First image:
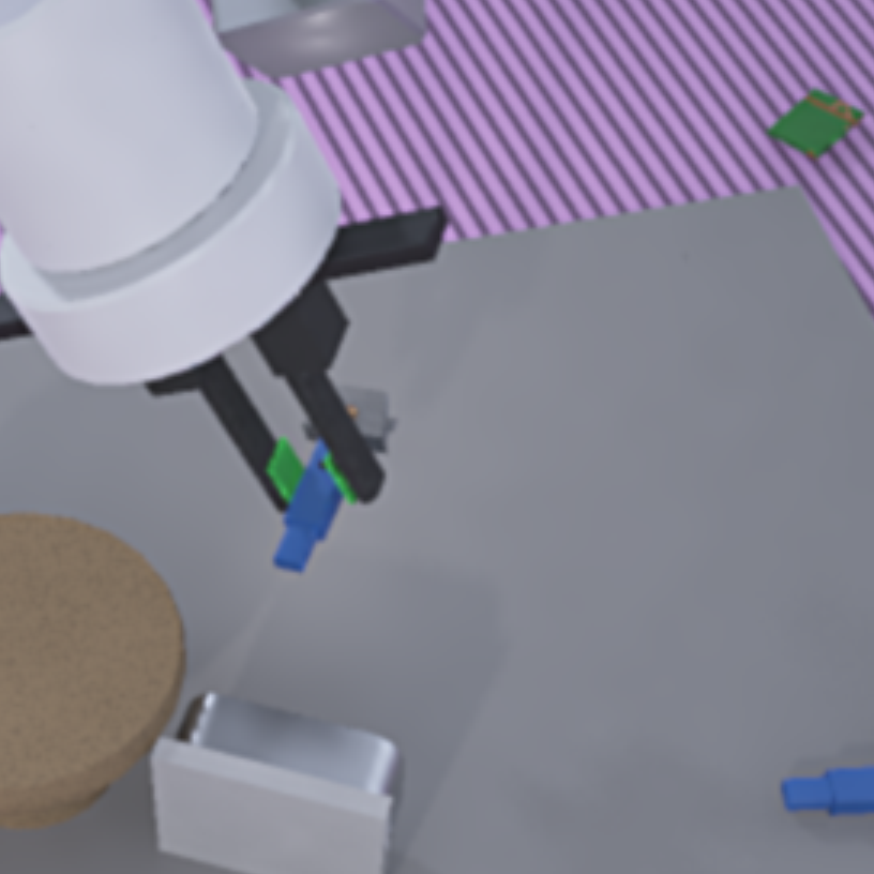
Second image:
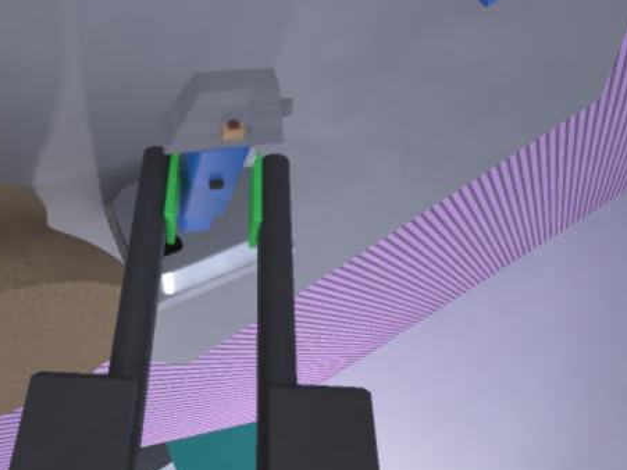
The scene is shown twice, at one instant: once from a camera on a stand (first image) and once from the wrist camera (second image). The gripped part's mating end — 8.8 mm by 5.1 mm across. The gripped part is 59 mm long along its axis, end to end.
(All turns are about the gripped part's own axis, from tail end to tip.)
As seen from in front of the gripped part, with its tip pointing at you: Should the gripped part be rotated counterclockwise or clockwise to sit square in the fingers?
Counterclockwise
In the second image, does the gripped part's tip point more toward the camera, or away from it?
Away
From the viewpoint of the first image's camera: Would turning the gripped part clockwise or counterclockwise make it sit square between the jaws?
Counterclockwise
